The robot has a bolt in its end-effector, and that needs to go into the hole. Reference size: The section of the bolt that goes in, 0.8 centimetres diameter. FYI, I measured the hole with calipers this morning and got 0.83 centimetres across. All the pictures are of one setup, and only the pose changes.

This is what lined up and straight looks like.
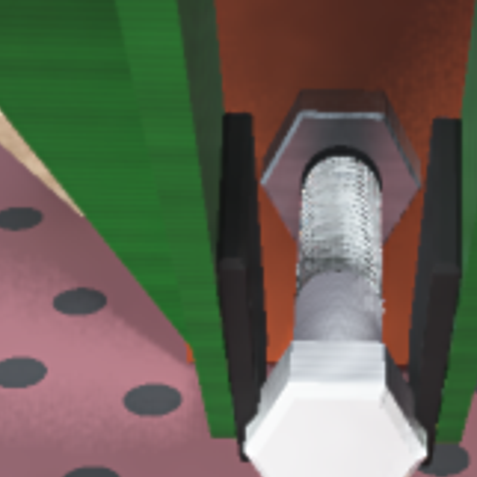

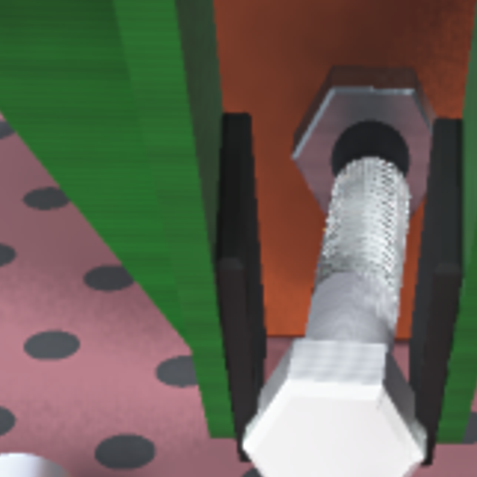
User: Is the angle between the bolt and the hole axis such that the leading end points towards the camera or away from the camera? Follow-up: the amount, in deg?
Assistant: 0.3° away

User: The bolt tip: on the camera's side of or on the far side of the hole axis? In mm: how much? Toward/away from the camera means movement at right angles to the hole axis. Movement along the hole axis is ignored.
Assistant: 0 mm
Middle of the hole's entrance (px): (370, 161)
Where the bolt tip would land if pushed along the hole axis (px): (370, 160)
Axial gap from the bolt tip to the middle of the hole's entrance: 8 mm
